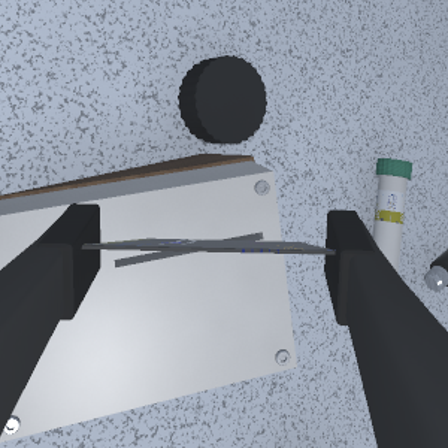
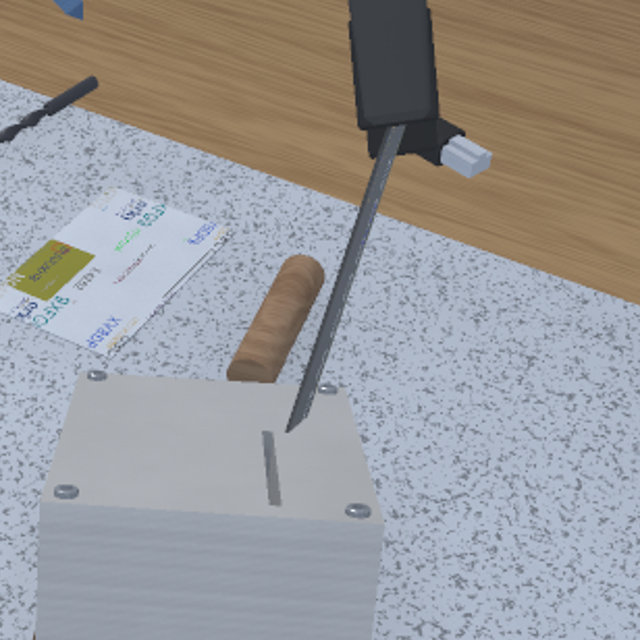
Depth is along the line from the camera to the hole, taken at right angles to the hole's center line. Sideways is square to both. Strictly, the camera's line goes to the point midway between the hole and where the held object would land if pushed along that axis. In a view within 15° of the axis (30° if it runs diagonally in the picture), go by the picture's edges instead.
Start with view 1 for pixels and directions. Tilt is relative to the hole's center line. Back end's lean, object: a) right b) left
b
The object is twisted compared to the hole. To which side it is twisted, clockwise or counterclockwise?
Clockwise
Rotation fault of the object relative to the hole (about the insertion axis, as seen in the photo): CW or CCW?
CW
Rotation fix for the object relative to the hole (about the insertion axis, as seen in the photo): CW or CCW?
CCW
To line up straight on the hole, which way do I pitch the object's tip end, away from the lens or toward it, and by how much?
Toward the lens, 17°
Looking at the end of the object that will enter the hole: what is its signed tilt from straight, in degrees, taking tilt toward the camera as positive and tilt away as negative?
-17°
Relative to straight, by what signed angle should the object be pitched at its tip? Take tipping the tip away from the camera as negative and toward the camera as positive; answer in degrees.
+17°
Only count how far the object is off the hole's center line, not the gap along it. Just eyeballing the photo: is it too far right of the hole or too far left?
It's too far right.
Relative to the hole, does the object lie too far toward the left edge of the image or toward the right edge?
It lies too far toward the right edge.
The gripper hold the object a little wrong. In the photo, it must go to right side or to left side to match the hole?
Left side
